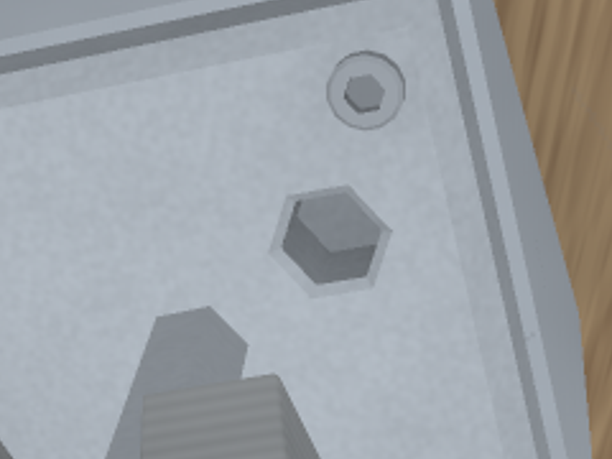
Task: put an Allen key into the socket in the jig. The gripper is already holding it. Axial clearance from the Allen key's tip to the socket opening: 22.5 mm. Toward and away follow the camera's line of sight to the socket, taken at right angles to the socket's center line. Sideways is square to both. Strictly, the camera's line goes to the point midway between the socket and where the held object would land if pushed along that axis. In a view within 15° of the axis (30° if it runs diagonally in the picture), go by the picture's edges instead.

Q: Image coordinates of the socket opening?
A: (329, 242)
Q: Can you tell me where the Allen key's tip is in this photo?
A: (195, 353)
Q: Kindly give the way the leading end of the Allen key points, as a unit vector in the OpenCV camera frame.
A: [0.09, -0.29, 0.95]
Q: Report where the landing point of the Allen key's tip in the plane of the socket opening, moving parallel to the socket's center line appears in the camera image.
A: (263, 228)
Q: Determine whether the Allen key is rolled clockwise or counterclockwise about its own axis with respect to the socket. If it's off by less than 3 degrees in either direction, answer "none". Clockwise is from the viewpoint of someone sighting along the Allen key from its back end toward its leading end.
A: none
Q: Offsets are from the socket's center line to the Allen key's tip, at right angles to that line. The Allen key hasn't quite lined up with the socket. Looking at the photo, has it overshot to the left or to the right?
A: It has overshot to the left.
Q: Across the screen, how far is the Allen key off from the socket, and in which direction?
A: 4.4 mm to the left
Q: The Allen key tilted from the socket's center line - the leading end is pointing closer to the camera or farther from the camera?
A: Farther
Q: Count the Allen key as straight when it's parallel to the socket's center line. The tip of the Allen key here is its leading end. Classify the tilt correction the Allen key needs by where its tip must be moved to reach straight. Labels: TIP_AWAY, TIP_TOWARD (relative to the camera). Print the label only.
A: TIP_TOWARD
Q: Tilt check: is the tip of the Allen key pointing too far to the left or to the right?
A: left
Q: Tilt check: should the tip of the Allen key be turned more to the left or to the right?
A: right
